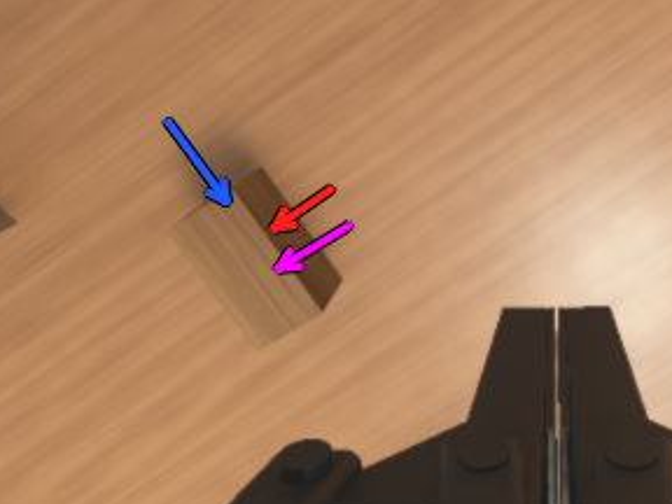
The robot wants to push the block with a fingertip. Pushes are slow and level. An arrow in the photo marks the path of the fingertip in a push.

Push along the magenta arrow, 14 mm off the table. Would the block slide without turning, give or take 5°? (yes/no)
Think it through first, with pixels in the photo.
The push goes from (348, 225) to (278, 268).
In the photo, it goes mostly left.
The center of mass is at (259, 256).
The push's line passes below the center of mass.
Pushing left, below the center of mass, turns it clockwise.
Answer: no
